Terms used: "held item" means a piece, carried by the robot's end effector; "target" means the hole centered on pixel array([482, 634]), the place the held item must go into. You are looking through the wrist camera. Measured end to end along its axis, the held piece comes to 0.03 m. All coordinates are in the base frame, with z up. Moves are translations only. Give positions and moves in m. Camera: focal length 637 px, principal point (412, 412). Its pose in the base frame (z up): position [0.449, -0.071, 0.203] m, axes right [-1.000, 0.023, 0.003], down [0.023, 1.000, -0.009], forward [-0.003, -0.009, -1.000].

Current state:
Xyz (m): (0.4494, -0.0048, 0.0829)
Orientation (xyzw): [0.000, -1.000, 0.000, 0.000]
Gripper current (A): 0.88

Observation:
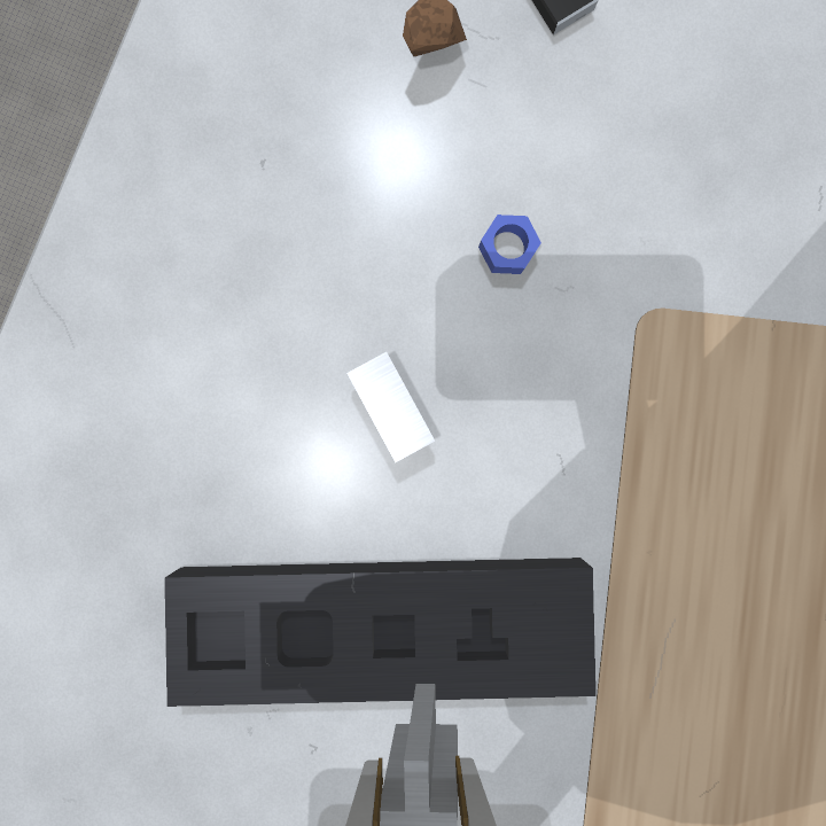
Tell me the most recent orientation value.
[0.000, -1.000, 0.000, 0.000]

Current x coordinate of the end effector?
0.4494 m

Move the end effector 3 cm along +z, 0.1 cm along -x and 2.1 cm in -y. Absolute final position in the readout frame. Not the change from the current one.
(0.4484, -0.0258, 0.1129)
